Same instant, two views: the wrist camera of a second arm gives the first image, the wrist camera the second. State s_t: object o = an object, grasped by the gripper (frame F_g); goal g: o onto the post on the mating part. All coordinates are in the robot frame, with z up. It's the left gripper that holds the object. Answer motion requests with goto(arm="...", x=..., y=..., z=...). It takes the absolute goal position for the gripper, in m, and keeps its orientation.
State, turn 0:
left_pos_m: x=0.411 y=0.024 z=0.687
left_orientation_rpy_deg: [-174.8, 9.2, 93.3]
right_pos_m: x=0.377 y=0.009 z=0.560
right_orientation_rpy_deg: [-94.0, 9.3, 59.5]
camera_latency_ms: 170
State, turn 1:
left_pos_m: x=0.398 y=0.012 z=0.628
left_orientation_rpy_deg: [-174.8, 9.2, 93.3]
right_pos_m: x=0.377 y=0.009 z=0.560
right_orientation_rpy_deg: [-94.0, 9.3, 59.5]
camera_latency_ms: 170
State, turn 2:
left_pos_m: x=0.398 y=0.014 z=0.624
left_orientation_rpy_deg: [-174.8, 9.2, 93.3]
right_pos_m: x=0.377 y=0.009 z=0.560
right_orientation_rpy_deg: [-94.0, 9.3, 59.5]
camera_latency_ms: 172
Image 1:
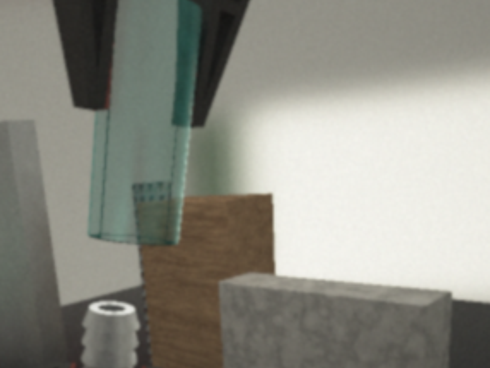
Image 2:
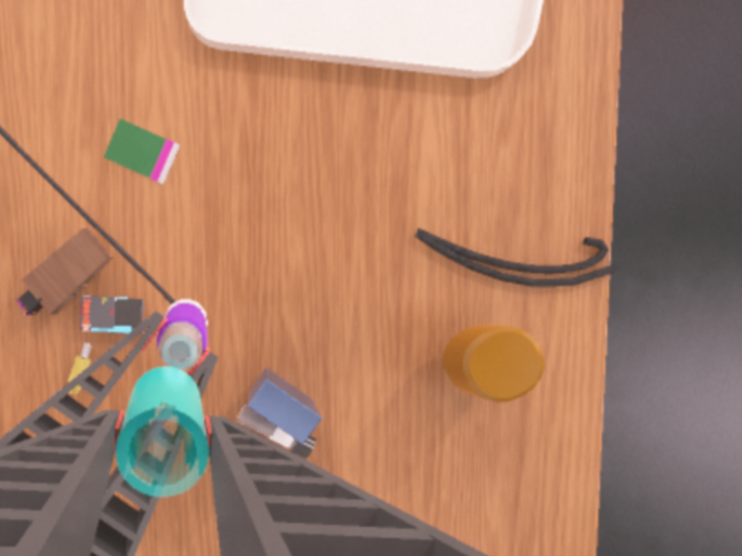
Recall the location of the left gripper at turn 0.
x=0.411 y=0.024 z=0.687

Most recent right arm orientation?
[-94.0, 9.3, 59.5]

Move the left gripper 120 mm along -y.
goto(arm="left", x=0.398, y=-0.106, z=0.624)
